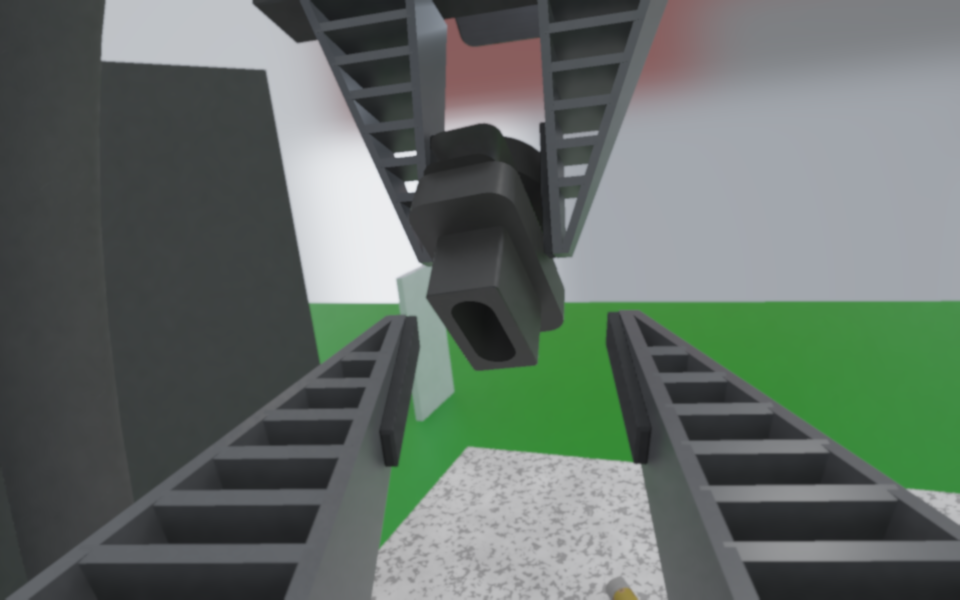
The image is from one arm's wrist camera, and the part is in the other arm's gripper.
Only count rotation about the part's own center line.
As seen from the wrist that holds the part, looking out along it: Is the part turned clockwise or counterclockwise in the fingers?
clockwise
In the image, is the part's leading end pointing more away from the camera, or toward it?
toward
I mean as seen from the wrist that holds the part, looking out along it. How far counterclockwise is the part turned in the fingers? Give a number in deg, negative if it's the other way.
-7.0
